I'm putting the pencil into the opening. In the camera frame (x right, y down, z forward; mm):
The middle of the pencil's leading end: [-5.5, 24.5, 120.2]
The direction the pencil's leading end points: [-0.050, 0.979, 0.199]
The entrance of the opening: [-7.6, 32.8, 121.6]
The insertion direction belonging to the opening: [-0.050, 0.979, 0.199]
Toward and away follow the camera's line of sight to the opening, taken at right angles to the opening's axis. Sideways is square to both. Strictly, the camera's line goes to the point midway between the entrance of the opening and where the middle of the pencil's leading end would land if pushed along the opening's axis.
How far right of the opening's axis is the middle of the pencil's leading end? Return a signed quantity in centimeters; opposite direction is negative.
0.17

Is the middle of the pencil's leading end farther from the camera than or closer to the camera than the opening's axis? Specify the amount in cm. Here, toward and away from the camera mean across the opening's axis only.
farther, 0.02 cm

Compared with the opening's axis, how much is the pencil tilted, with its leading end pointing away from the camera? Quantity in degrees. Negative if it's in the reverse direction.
0
